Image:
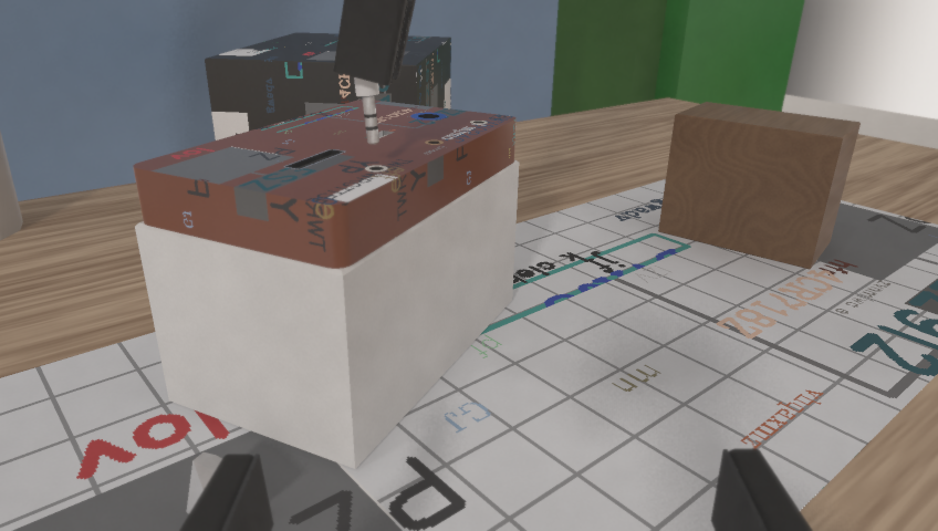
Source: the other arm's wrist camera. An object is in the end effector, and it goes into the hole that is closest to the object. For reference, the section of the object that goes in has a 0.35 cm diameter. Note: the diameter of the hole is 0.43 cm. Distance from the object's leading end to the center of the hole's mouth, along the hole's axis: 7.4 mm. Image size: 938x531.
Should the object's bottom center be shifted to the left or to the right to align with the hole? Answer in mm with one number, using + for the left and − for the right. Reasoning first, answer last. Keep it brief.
Bottom at [373, 143], hole at [376, 168]
Gap along the axis ≈ 7.4 mm
Pushed straight in, it lands at [374, 168]
Its miss has a component of 1.7 px to the left
Scale that way ≈ 3.43 px/mm
Offset = 1.7 / 3.43 = 0.5 mm
Answer: -0.5
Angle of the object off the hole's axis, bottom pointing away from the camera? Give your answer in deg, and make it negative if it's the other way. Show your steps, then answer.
If it were straight, the object would be seen about 76° from end-on
It's seen about 78° from end-on
Its upper end leans 78 - 76 = 2° further from the camera, so its bottom points nearer to the camera
Answer: -2
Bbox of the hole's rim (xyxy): [369, 166, 383, 170]
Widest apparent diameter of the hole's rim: 15 px
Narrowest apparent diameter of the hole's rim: 4 px
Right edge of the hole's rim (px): [383, 168]
